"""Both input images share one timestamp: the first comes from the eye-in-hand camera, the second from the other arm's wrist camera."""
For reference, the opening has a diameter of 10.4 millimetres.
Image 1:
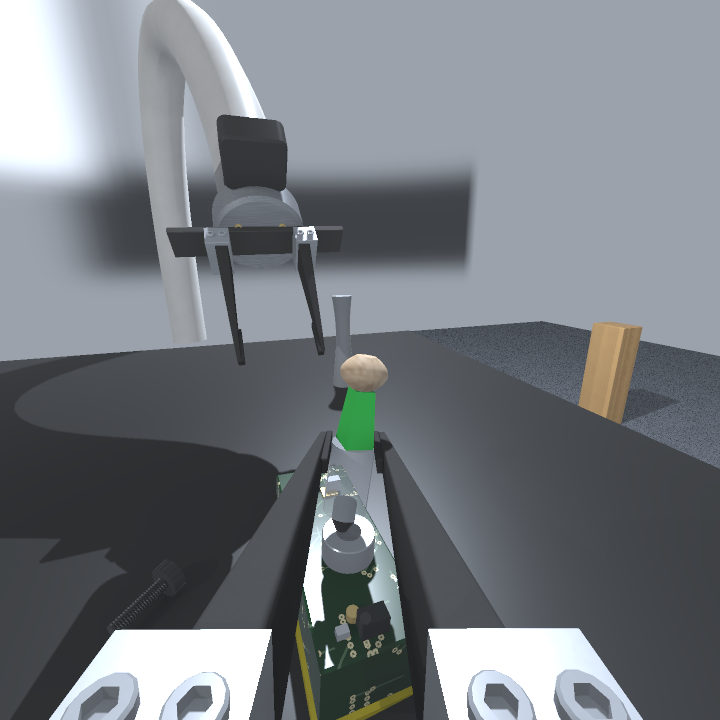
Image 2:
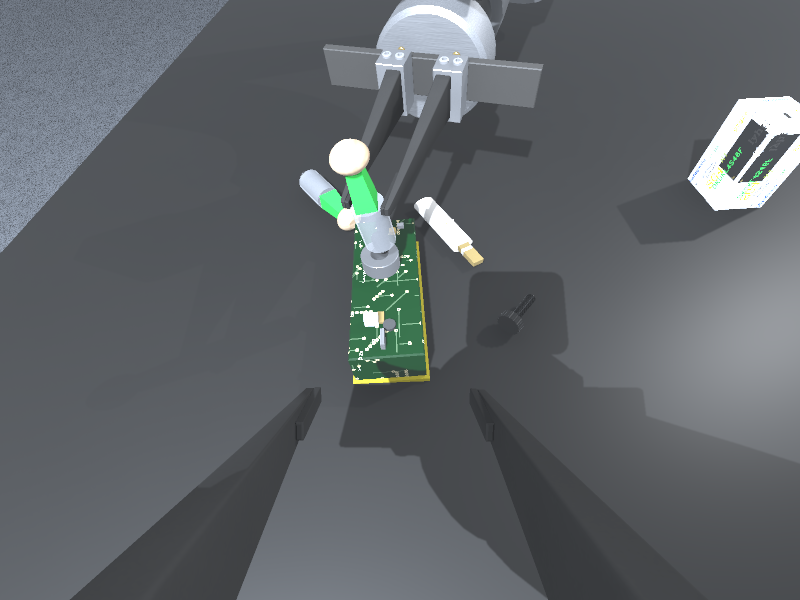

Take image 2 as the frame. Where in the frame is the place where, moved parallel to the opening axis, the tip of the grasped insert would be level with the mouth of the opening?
(384, 253)

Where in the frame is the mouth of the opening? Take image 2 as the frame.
(379, 253)

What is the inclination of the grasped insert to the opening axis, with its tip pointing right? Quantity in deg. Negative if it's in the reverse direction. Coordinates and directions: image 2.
7.4

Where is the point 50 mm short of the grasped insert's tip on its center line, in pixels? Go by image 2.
(359, 183)

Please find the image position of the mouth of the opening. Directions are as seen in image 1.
(348, 531)

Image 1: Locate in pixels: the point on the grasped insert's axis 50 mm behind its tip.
(358, 410)

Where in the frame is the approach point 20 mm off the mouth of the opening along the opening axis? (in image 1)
(351, 489)

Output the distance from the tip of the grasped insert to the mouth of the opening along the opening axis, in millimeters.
2.1 mm

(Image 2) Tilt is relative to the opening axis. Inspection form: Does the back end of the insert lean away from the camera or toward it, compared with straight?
The back end leans 3.4° toward the camera.

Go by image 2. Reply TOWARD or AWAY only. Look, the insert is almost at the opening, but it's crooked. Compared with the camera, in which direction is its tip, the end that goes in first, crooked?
AWAY

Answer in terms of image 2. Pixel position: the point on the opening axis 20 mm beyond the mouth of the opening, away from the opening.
(374, 227)

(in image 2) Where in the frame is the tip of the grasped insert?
(384, 250)

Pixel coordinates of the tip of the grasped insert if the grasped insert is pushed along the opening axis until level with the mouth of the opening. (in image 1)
(341, 532)

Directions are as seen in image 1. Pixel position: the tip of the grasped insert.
(341, 528)

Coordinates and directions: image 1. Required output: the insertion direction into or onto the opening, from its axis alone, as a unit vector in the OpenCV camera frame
[-0.05, 0.97, 0.25]

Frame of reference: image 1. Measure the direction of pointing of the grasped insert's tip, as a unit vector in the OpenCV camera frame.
[-0.14, 0.98, 0.14]

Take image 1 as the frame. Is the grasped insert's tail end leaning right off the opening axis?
Yes
